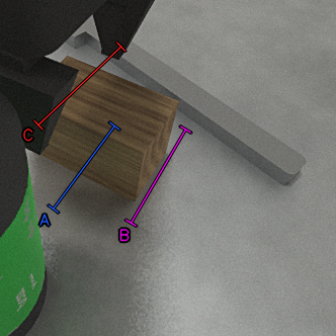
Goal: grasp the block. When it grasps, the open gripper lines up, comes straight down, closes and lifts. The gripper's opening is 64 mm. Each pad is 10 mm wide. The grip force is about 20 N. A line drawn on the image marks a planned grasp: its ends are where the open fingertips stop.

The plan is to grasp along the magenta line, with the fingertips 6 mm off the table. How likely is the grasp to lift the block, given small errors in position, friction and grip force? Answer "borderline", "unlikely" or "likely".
likely
